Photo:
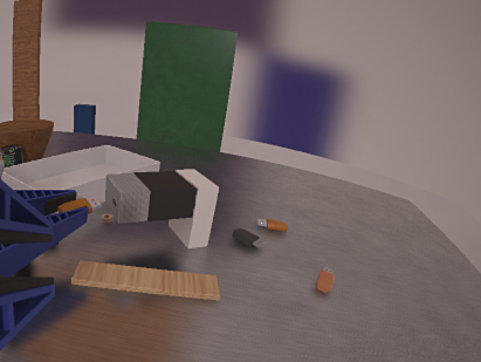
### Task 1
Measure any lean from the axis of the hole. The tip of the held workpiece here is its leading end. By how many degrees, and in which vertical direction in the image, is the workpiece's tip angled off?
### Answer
10° up

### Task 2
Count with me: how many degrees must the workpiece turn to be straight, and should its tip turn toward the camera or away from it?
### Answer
15 degrees, toward the camera.
